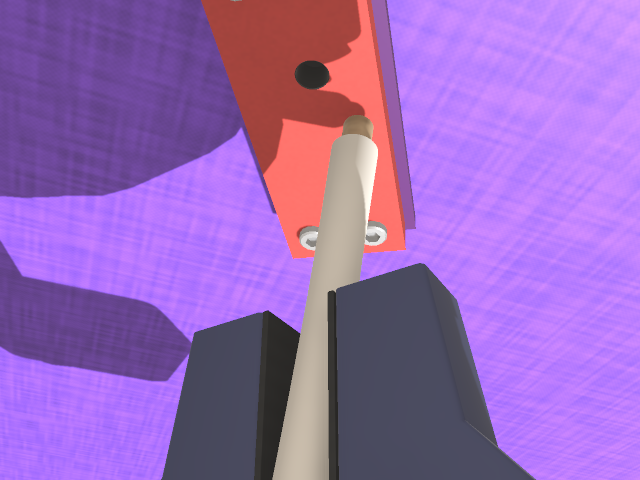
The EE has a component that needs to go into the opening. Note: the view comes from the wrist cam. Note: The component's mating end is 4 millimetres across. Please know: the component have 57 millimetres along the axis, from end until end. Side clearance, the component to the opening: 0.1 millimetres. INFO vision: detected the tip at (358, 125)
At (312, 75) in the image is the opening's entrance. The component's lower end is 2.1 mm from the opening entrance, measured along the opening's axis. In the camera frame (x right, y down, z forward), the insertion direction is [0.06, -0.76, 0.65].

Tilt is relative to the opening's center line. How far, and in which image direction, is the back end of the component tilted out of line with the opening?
4° to the left

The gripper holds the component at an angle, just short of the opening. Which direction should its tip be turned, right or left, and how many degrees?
Left, 4 degrees

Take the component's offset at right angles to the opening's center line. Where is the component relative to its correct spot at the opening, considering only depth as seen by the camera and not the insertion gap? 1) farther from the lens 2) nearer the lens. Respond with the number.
1

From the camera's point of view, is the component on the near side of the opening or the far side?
The far side.

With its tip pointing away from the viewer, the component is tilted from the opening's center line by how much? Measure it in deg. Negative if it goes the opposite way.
-3

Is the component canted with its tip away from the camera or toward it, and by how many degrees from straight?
Tip toward the camera, 3°
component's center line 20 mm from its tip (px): (340, 243)
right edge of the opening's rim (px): (328, 76)
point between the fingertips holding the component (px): (320, 318)
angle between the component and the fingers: 8 deg
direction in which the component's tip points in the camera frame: [0.14, -0.78, 0.60]
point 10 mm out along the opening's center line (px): (306, 125)
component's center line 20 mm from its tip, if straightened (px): (354, 239)
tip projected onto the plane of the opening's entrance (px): (358, 115)
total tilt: 5 deg
